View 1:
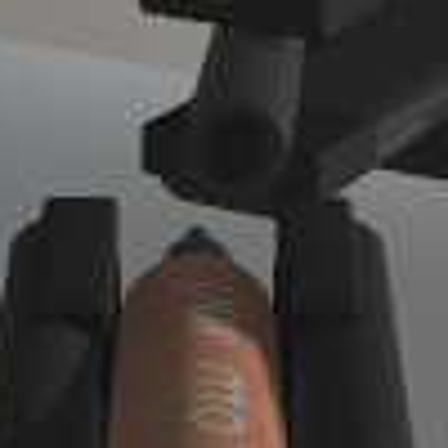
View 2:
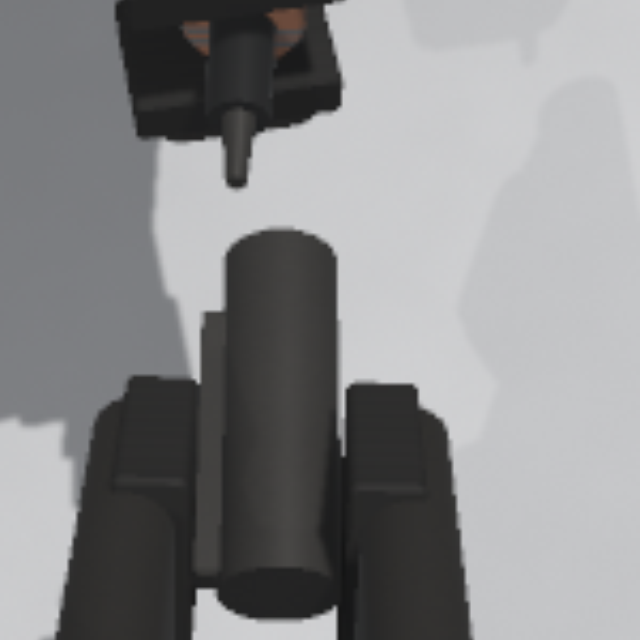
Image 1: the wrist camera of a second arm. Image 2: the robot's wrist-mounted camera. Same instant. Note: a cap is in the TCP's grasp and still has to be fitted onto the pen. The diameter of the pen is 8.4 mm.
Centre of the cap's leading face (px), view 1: (234, 149)
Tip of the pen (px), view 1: (197, 236)
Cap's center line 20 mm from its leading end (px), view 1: (246, 93)
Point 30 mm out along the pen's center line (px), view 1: (197, 145)
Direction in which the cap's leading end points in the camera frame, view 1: [-0.09, 0.34, -0.94]
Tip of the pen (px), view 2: (236, 183)
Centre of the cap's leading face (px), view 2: (280, 260)
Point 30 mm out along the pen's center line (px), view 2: (226, 414)
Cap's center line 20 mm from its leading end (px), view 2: (280, 414)
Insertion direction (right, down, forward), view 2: [0.03, -0.88, 0.48]
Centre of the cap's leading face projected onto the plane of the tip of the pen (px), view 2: (283, 164)
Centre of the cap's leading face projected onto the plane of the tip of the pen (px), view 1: (236, 189)
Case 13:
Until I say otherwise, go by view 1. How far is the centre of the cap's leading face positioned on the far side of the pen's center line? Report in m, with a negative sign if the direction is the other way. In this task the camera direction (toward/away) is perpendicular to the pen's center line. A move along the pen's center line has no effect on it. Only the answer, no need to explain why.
-0.0053
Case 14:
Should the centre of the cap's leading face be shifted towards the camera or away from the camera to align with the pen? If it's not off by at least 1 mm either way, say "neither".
Away
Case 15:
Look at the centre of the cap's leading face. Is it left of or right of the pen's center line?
Right
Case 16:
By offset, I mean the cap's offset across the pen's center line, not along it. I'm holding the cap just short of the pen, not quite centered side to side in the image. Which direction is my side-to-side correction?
Leftward.
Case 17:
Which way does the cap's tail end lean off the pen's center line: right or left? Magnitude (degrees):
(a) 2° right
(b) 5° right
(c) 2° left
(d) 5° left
b
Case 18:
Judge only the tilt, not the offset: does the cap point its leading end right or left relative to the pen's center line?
Left
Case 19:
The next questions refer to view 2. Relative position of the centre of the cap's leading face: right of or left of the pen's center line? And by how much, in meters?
0.0054 m right
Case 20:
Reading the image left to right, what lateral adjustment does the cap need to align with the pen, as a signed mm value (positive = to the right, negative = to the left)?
-5.4 mm
